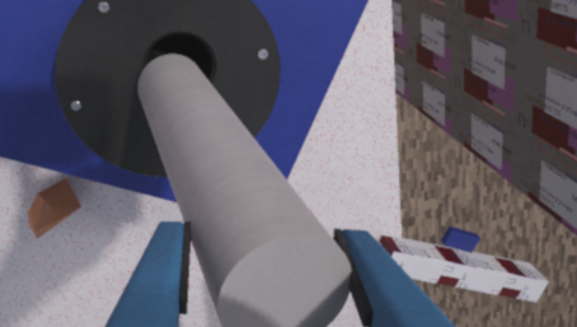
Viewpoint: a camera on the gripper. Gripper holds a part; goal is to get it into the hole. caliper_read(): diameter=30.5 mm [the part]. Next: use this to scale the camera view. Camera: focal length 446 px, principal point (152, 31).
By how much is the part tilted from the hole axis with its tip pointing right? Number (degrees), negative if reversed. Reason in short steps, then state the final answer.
Tip at (170, 85)
50 mm back along its center line: (200, 139)
If it were straight, that would be at (176, 142)
The difference has a component of 23.9 px right
At about 2.82 px/mm, that's 23.9 / 2.82 = 8.5 mm
Its back end leans asin(8.5 / 50) = 10° that way, so its tip points left
So: -10

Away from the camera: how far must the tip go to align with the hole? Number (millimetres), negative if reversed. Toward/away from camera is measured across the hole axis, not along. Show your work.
Tip at (170, 85), hole at (179, 67)
Gap along the axis ≈ 4.8 mm
Pushed straight in, it lands at (170, 81)
Its miss has a component of 12.6 px away from the camera
Scale that way ≈ 1.98 px/mm
Offset = 12.6 / 1.98 = 6.4 mm
So: -6.4
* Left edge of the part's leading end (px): (138, 92)
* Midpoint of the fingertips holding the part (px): (260, 231)
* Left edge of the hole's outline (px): (145, 71)
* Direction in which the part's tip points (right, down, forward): [-0.17, -0.27, 0.95]
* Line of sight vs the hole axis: 21°
